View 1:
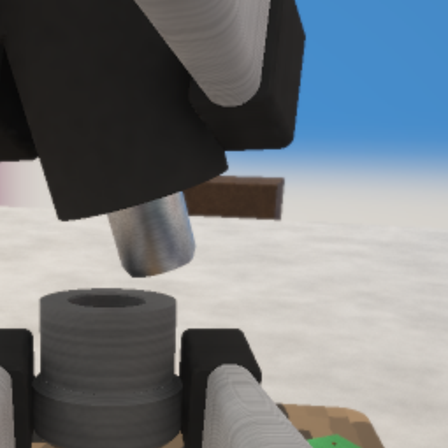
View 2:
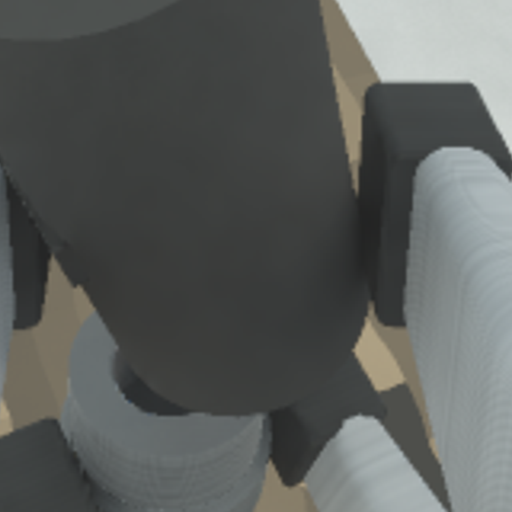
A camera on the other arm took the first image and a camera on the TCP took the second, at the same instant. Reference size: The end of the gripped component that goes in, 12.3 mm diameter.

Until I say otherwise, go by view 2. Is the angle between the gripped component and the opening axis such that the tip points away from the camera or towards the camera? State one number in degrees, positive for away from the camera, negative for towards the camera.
12
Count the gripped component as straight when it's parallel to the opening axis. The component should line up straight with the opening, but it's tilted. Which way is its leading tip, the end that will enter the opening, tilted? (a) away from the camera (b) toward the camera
a
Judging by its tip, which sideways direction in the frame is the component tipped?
Right
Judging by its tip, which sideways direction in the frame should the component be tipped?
Left
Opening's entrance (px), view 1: (107, 299)
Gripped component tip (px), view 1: (161, 266)
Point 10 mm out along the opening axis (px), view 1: (108, 240)
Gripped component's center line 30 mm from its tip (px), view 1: (109, 76)
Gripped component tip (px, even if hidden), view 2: (256, 336)
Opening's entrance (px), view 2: (169, 365)
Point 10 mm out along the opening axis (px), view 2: (172, 316)
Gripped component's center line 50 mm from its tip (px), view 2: (163, 94)
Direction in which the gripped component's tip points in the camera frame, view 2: [0.22, 0.51, 0.83]
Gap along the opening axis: 6.2 mm
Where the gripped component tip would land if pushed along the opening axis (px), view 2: (251, 366)
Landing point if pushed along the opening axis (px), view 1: (160, 304)
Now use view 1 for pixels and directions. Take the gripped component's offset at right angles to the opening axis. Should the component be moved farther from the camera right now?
Yes
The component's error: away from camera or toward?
Toward the camera.
